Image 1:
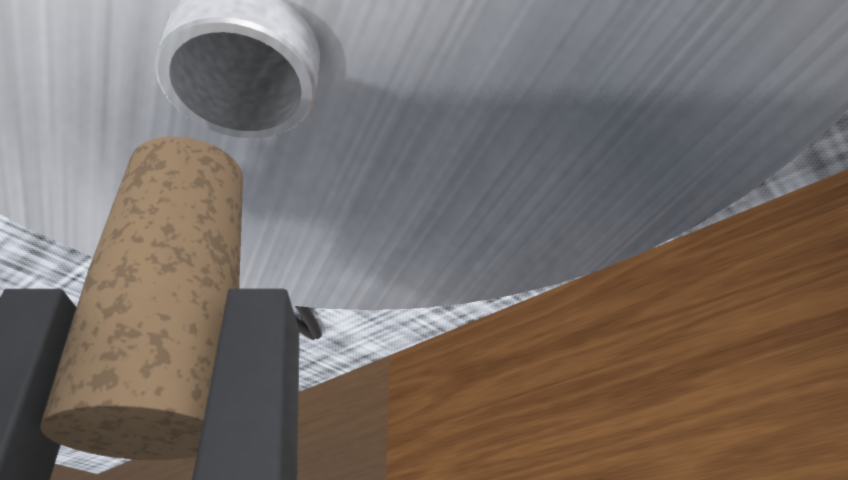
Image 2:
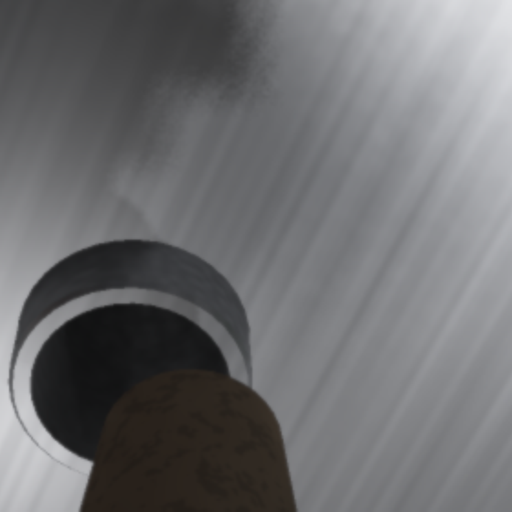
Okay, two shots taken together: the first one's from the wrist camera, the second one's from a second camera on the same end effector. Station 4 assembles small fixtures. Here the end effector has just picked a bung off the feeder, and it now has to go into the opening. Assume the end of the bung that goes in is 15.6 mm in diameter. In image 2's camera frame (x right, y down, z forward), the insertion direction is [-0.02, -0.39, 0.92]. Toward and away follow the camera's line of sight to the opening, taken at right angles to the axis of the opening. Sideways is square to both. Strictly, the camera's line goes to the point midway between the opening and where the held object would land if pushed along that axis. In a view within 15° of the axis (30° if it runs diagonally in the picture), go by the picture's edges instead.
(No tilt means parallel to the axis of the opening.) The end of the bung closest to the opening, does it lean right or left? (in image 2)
It leans right.
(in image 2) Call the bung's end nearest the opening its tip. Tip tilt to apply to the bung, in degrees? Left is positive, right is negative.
+2°
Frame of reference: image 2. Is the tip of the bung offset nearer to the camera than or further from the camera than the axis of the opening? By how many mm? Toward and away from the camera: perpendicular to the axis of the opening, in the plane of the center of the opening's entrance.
Nearer, 3.6 mm
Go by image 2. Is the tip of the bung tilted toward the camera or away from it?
away
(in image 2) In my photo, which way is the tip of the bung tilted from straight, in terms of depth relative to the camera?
Away from the camera
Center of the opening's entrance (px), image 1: [236, 85]
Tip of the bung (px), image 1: [187, 172]
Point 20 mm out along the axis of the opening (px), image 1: [207, 209]
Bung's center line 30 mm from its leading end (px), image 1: [140, 414]
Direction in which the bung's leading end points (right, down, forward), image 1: [-0.03, -0.84, 0.54]
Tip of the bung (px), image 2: [191, 447]
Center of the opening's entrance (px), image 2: [130, 388]
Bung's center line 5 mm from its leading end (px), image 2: [190, 493]
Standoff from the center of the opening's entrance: 11.5 mm
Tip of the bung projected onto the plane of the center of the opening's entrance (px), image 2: [191, 352]
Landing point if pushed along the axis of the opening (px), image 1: [205, 106]
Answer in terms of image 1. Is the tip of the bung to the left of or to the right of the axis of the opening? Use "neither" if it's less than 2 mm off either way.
Left
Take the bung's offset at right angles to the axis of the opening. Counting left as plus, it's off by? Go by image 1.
3.1 mm
